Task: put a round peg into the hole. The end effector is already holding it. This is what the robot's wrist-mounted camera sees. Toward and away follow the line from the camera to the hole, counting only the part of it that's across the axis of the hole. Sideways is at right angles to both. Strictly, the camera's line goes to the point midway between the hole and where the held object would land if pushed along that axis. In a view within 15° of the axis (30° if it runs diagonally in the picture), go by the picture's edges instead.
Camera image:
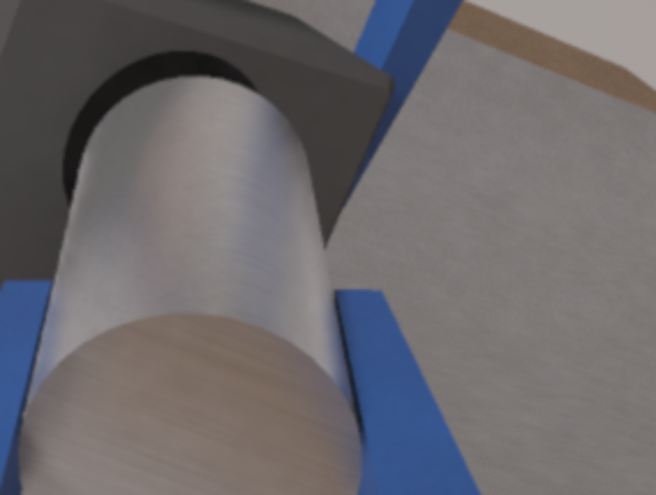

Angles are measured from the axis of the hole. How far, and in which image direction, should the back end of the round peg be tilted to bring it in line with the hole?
17° to the right
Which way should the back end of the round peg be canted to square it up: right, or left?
It should be canted right.
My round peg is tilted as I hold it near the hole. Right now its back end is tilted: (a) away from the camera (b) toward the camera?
b
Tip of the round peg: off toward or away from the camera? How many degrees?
Away, 16°
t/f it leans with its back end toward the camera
true
